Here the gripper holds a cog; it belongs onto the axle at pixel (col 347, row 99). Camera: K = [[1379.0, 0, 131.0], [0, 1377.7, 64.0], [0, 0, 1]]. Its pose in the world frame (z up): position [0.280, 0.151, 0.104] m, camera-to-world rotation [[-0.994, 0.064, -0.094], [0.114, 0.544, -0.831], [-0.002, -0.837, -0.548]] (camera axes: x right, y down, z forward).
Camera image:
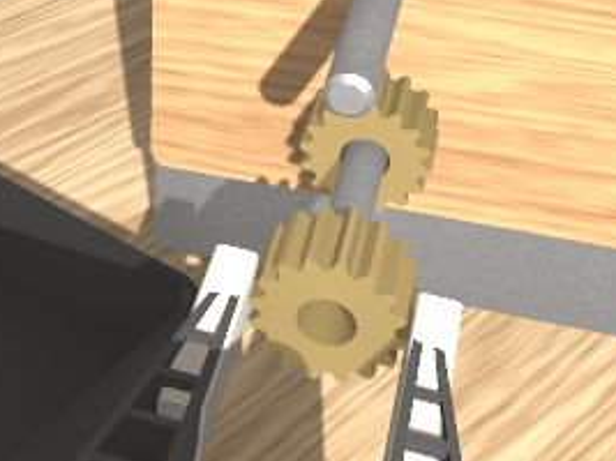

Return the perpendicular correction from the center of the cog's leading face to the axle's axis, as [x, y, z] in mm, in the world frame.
[1.8, -0.8, 37.9]
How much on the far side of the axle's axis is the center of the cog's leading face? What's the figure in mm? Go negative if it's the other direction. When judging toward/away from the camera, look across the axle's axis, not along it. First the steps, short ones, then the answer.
Leading end at (341, 267), axle at (347, 99)
Gap along the axis ≈ 0.1 mm
Pushed straight on, it lands at (341, 266)
Its miss has a component of 161.8 px away from the camera
Scale that way ≈ 4.34 px/mm
Offset = 161.8 / 4.34 = 37.3 mm
=> 37.3
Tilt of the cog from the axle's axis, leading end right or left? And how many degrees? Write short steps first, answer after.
Leading end at (341, 267)
10 mm back along its center line: (331, 302)
If it were straight, that would be at (331, 302)
The difference has a component of 0.0 px right
At about 5.56 px/mm, that's 0.0 / 5.56 = 0.0 mm
Its tail end leans asin(0.0 / 10) = 0° that way
=> 0 degrees
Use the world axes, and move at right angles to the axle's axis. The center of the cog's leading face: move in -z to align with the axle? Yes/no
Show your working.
Move right ≈ -7.0 mm, along [-0.91, 0.39, -0.13]
Move away from the camera ≈ -37.3 mm, along [0.12, -0.05, -0.99]
z: -7.0 × -0.13 + -37.3 × -0.99 = 37.8 mm
=> No
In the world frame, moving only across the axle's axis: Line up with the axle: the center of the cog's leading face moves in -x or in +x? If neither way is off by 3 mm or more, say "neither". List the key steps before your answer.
Move right ≈ -7.0 mm, along [-0.91, 0.39, -0.13]
Move away from the camera ≈ -37.3 mm, along [0.12, -0.05, -0.99]
x: -7.0 × -0.91 + -37.3 × 0.12 = 1.9 mm
=> neither
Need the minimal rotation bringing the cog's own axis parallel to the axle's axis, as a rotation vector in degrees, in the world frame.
[0, 0, 0]
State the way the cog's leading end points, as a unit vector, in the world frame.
[-0.40, -0.92, 0.00]
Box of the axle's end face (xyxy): [328, 83, 366, 115]
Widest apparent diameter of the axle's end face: 38 px
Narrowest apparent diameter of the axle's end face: 31 px
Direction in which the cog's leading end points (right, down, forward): [0.29, -0.52, 0.80]
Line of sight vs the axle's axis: 35 degrees
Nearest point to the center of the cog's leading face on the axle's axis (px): (347, 100)
